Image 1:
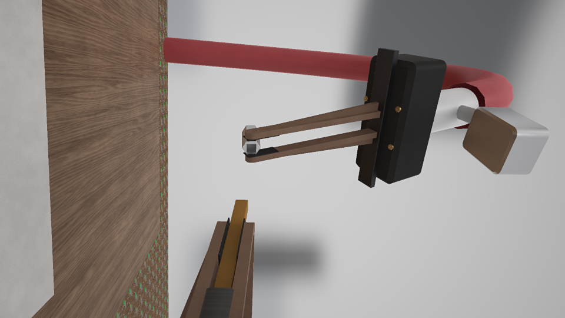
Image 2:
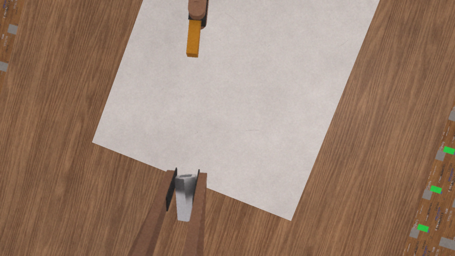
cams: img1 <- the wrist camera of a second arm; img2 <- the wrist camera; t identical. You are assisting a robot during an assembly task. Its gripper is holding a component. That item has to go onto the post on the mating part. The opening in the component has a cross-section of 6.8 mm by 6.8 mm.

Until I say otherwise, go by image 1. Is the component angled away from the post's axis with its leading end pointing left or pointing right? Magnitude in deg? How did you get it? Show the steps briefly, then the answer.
Leading end at (251, 148)
10 mm back along its center line: (251, 140)
If it were straight, that would be at (252, 142)
The difference has a component of 1.9 px left
At about 1.37 px/mm, that's 1.9 / 1.37 = 1.4 mm
Its back end leans asin(1.4 / 10) = 8° that way, so its leading end points right
So: right, 8°
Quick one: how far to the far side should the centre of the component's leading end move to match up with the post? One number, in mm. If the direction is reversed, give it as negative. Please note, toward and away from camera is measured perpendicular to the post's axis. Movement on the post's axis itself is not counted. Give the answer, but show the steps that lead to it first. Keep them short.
Image 1: leading end at (251, 148), post at (241, 204)
Image 2: leading end at (185, 175), post at (192, 55)
Let g be the gap along the axis, d the offset away from image 1's camera, and s the offset to the right in image 1
s ≈ -1.9 mm
In image 1 it looks 40.1 mm out along the axis: 0.56 g - 0.83 d - 0.01 s = 40.1
In image 2 it looks 65.2 mm out along the axis: 0.94 g + 0.11 d - 0.32 s = 65.2
Solving: g = 68.9 mm, d = -1.8 mm
So: 1.8
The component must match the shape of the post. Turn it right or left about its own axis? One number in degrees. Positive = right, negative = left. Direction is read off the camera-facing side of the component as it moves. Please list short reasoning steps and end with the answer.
Across its leading end, its midline runs from (242, 148) to (260, 147)
Matched to the post, that would run from (242, 148) to (260, 147)
So it's rolled about 0°
So: 0
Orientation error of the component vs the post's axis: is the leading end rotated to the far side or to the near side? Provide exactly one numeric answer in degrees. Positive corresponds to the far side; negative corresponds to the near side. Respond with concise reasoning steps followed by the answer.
Leading end at (251, 148)
10 mm back along its center line: (251, 140)
If it were straight, that would be at (252, 142)
The difference has a component of 1.6 px to the near side
At about 1.26 px/mm, that's 1.6 / 1.26 = 1.3 mm
Its back end leans asin(1.3 / 10) = 7° that way, so its leading end points to the far side
So: 7
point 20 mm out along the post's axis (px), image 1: (246, 185)
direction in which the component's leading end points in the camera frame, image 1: [0.10, 0.56, -0.82]
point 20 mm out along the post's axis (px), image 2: (189, 89)
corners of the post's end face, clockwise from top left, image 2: (185, 52), (197, 53), (198, 57), (187, 56)
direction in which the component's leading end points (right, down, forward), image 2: [-0.07, -1.00, -0.03]
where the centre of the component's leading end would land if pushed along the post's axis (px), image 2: (196, 56)
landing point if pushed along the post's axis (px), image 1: (238, 200)
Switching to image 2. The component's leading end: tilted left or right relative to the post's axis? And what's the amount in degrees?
left, 9°
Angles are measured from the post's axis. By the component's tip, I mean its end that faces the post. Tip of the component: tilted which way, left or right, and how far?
9° to the left
